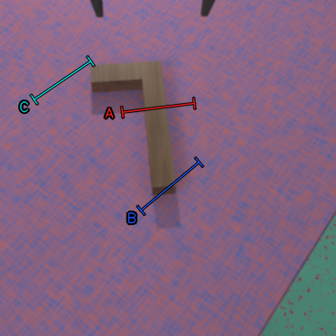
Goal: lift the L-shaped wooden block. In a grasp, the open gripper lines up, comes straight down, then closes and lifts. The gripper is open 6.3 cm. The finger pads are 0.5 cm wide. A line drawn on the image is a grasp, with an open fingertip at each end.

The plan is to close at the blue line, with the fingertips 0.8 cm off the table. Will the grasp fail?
Yes.
